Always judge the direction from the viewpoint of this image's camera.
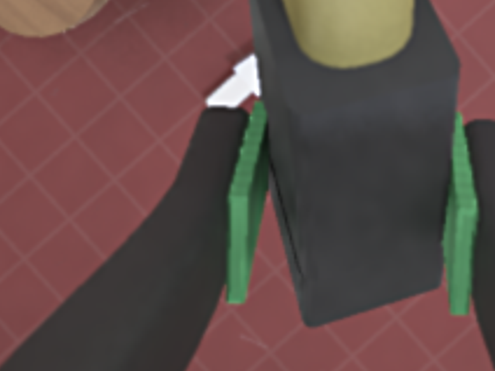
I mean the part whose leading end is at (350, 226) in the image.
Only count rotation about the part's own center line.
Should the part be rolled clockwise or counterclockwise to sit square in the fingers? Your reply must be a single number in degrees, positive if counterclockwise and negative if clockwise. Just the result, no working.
-19

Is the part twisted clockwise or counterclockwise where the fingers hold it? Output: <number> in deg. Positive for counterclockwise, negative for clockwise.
+19
